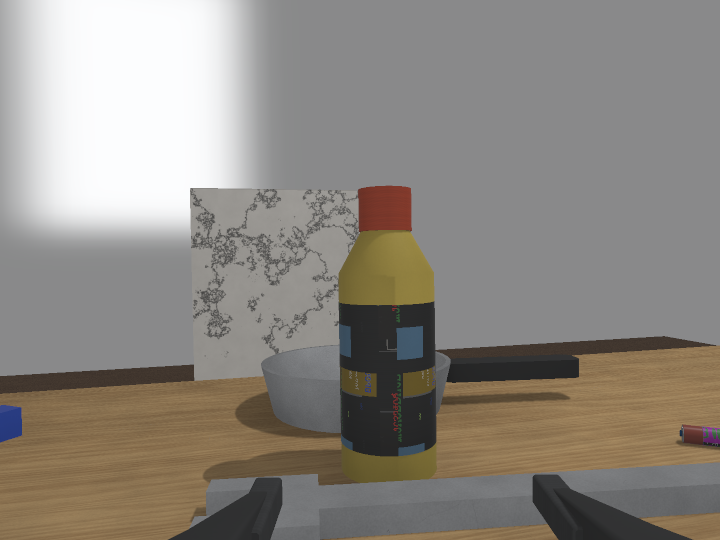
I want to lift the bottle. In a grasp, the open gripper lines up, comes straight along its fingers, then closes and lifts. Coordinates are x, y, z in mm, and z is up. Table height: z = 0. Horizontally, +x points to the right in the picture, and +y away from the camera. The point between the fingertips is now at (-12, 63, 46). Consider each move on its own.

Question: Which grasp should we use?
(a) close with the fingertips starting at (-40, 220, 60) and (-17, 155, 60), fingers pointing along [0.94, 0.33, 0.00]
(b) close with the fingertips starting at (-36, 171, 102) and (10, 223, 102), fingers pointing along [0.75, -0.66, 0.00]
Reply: (b)

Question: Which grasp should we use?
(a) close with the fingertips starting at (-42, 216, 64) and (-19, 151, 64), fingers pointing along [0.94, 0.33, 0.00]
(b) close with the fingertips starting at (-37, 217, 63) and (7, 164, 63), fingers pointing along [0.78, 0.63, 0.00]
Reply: (b)

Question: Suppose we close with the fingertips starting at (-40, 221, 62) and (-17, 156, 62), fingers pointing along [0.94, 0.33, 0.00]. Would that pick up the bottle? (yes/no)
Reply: no
